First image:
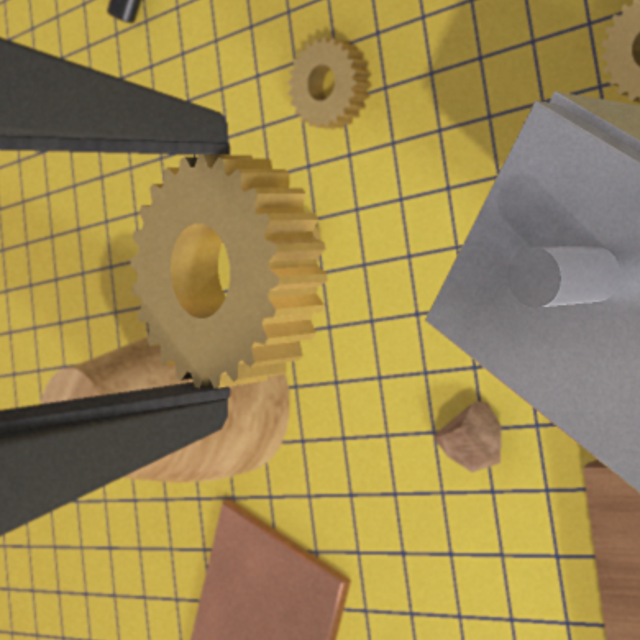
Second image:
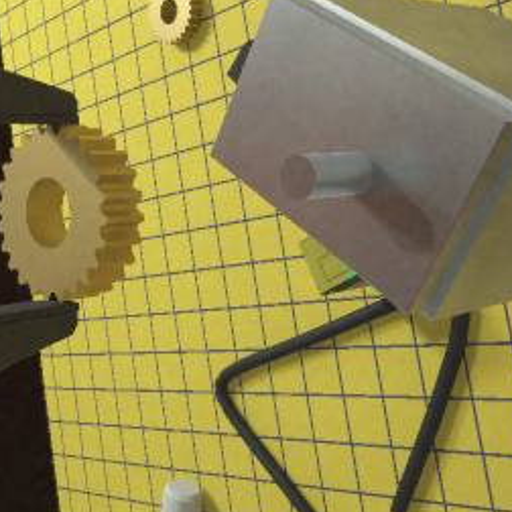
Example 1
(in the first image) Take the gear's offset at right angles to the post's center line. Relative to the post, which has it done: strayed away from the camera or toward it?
away

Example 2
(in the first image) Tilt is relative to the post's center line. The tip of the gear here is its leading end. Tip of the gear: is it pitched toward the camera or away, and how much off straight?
Toward, 5°

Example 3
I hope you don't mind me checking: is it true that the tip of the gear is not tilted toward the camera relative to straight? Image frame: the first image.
No

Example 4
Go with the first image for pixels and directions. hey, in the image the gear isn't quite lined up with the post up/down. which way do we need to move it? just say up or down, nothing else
down

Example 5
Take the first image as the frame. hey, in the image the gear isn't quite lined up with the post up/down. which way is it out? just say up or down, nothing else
up
